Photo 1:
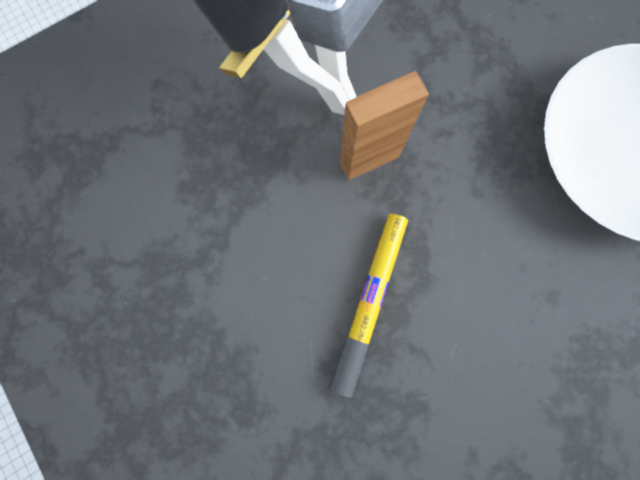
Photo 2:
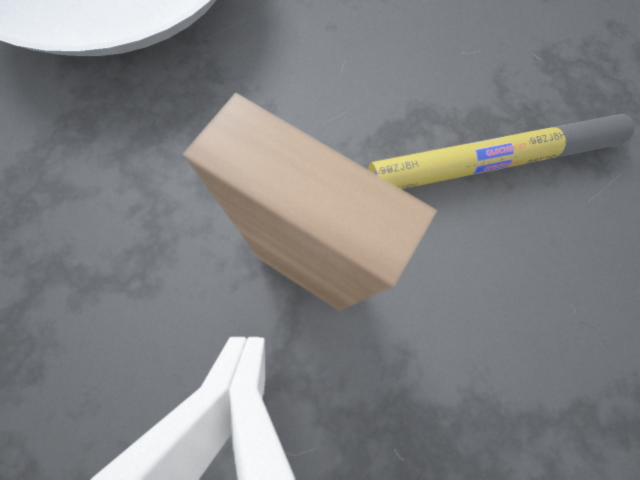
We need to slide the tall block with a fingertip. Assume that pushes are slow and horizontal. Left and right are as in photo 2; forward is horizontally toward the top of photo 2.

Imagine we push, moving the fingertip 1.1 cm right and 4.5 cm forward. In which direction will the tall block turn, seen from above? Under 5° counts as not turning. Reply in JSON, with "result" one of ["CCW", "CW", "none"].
{"result": "CW"}

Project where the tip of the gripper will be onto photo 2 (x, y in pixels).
(278, 254)

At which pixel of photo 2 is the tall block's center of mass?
(308, 245)
